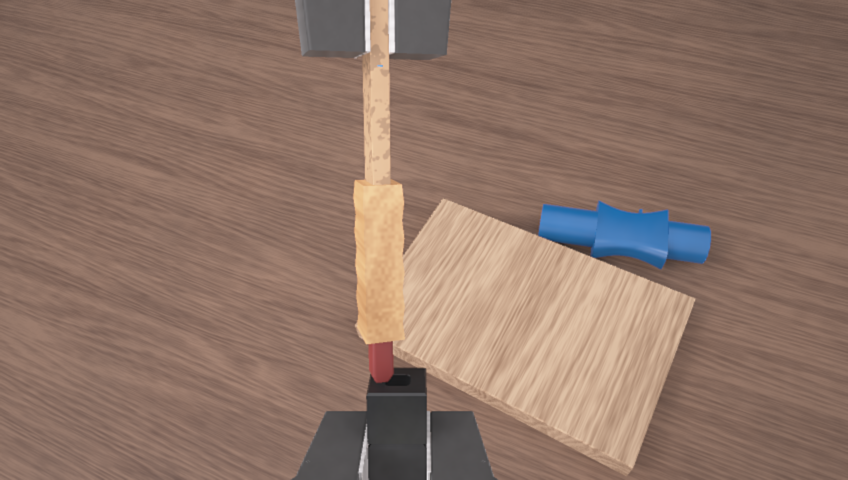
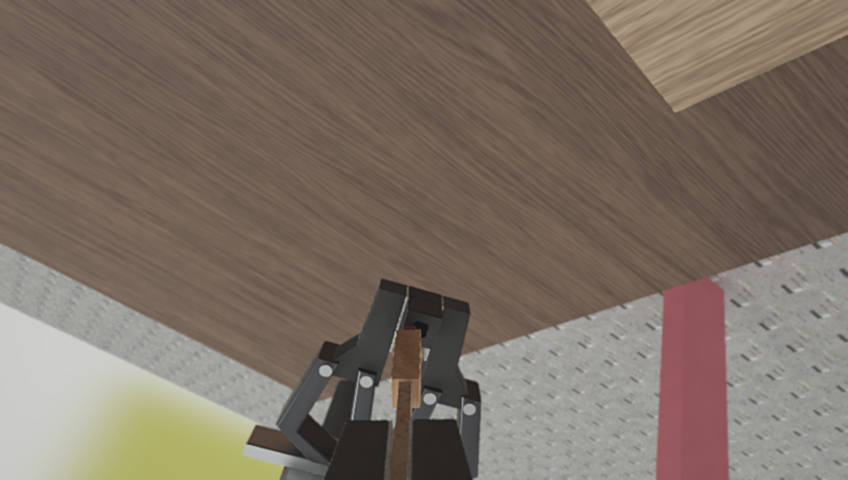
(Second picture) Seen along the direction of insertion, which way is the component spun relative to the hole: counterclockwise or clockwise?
It's spun counterclockwise.

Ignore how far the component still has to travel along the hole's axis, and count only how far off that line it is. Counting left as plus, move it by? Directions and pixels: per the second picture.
-4 mm

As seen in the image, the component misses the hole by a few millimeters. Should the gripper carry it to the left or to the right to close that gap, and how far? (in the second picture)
To the right, 4 mm
